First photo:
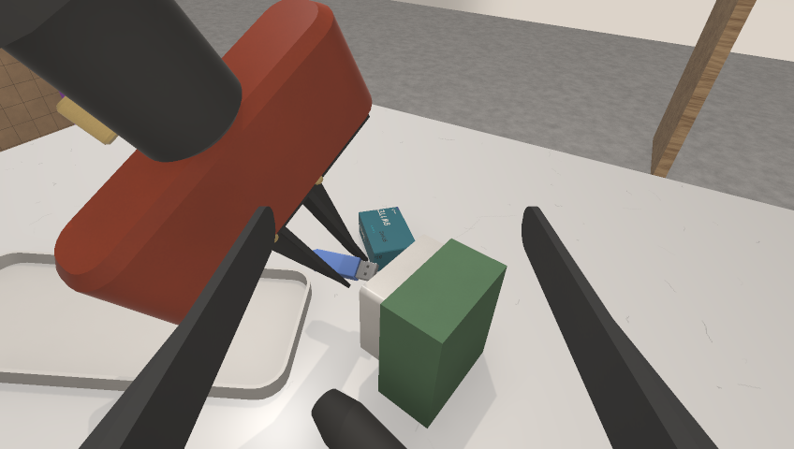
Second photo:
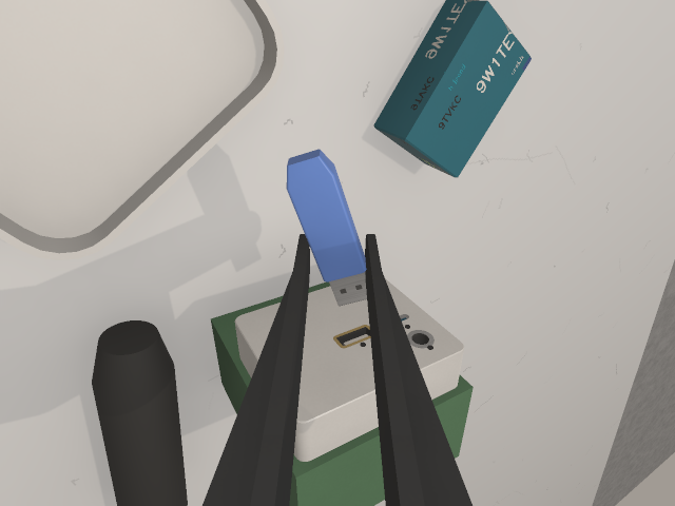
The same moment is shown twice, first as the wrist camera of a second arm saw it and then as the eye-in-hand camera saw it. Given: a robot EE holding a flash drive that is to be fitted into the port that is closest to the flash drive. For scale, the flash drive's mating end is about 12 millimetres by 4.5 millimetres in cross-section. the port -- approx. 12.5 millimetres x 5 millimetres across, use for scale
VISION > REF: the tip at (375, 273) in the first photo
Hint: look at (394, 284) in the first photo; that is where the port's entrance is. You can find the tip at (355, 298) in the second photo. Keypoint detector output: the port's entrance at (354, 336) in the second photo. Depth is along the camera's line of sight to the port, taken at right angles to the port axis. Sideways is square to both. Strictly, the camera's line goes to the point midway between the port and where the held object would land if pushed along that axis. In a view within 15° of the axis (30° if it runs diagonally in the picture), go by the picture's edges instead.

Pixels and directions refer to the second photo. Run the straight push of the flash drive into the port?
No. Swing the flash drive's tail end 17 deg right and 2 deg away from the camera, pivoting on its tip. Turn it 30 deg counterclockwise, as seen from its tail end. Then slide it straight in.
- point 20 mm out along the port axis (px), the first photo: (371, 270)
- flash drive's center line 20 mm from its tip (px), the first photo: (348, 267)
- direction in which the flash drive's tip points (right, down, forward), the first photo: [0.93, 0.16, -0.35]
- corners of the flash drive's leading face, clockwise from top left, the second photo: (338, 298), (372, 290), (373, 298), (338, 306)
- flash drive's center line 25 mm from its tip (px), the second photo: (332, 236)
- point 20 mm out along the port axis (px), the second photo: (356, 289)
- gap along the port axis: 16.3 mm
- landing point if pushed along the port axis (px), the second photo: (354, 335)
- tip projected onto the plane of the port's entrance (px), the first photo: (394, 284)
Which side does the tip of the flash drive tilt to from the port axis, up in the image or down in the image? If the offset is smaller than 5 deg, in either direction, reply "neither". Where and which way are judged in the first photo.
up
